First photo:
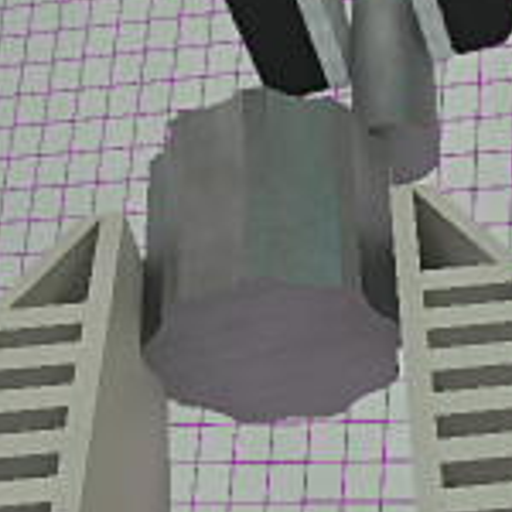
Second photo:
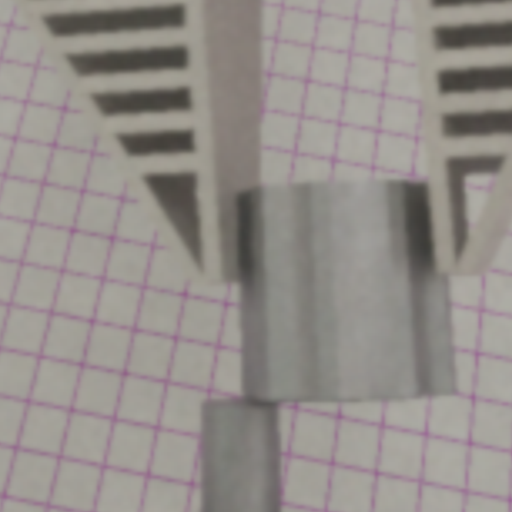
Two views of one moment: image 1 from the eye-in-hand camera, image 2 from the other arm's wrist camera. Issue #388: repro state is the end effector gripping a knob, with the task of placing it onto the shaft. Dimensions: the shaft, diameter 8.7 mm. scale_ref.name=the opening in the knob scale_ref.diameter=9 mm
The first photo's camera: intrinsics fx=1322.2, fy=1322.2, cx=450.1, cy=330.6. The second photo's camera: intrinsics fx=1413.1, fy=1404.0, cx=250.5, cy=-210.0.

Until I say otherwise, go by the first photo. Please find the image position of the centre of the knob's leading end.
(272, 171)
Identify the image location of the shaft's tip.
(395, 154)
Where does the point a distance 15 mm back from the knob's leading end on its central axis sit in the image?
(274, 294)
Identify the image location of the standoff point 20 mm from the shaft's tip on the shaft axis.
(400, 314)
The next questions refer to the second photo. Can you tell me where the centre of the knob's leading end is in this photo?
(350, 396)
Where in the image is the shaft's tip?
(240, 402)
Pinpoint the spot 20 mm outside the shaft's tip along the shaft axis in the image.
(240, 214)
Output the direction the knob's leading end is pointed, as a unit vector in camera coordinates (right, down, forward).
[0.03, 0.94, -0.35]
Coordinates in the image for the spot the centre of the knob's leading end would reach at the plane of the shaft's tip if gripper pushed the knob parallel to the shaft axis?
(350, 405)
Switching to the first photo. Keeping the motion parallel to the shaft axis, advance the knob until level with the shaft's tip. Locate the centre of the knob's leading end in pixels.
(272, 164)
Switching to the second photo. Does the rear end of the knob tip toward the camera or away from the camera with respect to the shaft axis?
Away
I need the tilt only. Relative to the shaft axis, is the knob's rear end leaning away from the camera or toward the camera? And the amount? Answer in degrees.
3 deg away
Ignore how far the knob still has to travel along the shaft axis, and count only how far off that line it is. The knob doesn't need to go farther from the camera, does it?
Yes, it does.
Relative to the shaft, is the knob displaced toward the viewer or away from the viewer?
Toward the viewer
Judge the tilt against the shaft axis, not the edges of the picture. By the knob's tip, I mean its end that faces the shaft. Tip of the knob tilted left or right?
Right
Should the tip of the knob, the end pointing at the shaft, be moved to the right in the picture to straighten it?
No
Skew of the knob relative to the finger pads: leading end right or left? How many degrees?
0 deg
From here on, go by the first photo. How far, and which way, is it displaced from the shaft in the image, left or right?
12.1 mm left
